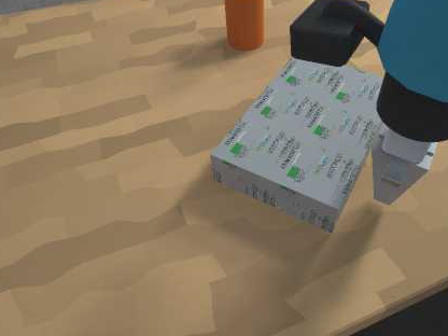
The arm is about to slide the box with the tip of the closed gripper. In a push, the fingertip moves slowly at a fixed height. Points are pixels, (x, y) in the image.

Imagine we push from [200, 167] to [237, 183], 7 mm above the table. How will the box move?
It slides, and turns counterclockwise by about 15° (seen from above).
